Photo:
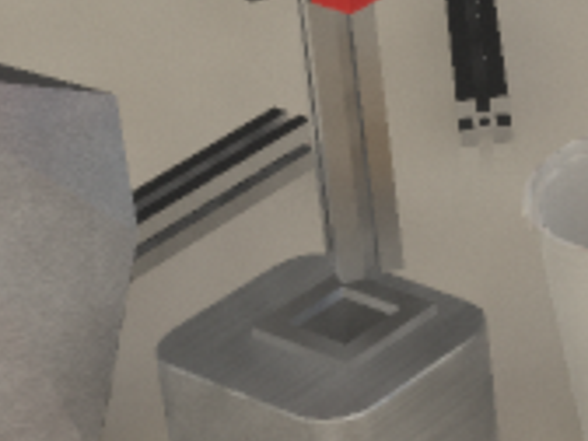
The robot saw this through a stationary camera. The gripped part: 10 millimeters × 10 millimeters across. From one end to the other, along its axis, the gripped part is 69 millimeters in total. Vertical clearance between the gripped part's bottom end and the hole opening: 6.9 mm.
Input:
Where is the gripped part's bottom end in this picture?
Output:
[364, 261]
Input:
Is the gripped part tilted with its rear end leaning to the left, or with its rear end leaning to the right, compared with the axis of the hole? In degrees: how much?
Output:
0 degrees
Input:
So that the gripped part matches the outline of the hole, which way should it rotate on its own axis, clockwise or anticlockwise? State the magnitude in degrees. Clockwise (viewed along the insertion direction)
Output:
32 degrees anticlockwise
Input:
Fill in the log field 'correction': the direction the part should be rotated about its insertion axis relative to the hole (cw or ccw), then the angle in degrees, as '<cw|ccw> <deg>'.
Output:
ccw 32
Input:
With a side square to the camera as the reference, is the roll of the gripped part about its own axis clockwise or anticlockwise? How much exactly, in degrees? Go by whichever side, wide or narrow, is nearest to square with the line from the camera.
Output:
12 degrees anticlockwise
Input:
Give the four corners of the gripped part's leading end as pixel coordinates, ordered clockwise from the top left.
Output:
[325, 254], [387, 239], [404, 268], [342, 283]
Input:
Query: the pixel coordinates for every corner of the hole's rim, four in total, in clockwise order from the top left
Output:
[296, 320], [342, 291], [391, 308], [345, 339]
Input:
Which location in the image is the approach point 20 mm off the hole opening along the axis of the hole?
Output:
[330, 203]
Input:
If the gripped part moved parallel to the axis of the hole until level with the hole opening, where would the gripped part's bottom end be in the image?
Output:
[369, 299]
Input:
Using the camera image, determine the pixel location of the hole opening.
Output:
[343, 314]
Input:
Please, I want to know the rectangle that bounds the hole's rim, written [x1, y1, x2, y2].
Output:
[296, 291, 391, 339]
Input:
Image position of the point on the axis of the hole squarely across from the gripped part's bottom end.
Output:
[339, 276]
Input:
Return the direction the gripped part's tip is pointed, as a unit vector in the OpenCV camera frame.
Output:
[0.03, 0.91, 0.42]
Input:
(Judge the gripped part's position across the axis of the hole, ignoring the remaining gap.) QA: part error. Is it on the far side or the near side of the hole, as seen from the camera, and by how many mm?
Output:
Far side, 3.6 mm
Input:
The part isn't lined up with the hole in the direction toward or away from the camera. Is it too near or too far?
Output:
Too far
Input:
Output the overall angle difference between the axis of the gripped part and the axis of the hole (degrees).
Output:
0
